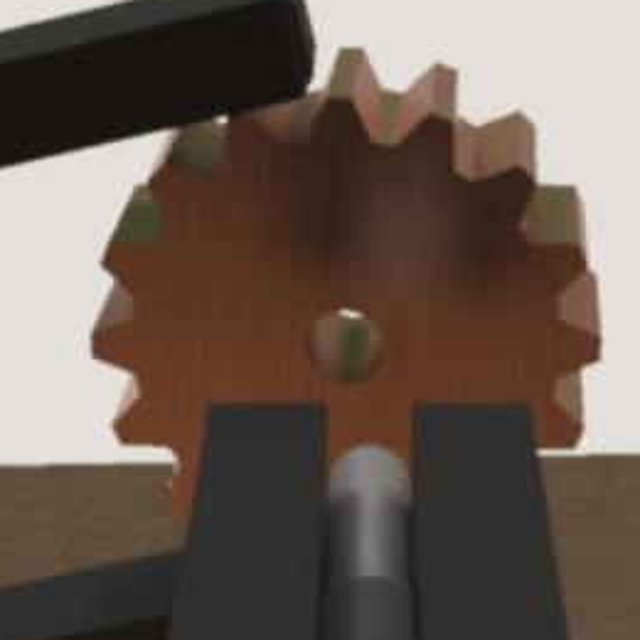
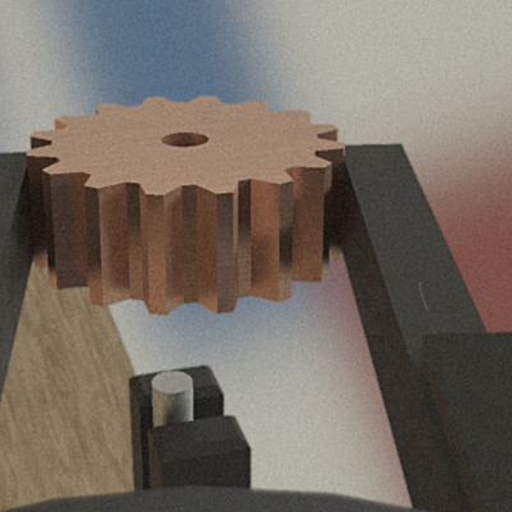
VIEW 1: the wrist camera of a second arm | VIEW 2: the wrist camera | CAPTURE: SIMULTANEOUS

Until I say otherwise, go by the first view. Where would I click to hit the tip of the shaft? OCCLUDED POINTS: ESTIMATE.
(369, 483)

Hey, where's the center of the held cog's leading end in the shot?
(344, 348)

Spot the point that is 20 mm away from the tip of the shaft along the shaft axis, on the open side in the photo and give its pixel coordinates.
(369, 396)

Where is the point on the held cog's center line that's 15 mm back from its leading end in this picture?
(354, 293)

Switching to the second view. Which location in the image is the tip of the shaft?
(172, 381)

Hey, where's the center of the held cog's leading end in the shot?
(186, 247)

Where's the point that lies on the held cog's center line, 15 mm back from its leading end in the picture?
(185, 159)

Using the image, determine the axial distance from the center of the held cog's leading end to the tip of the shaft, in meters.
0.0262 m

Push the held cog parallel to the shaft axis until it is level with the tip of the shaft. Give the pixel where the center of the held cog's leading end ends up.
(189, 387)

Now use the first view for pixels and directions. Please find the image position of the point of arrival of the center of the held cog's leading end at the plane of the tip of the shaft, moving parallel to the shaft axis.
(341, 456)

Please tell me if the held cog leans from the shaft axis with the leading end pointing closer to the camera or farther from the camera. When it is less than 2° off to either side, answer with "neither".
neither

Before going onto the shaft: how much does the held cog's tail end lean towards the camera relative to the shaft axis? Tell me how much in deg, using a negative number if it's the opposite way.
1

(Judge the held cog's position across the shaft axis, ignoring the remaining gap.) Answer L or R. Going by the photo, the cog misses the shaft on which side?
L

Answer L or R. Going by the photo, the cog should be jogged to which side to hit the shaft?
R

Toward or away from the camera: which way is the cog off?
Toward the camera

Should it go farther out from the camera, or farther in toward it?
Farther out from the camera, 2.5 mm.
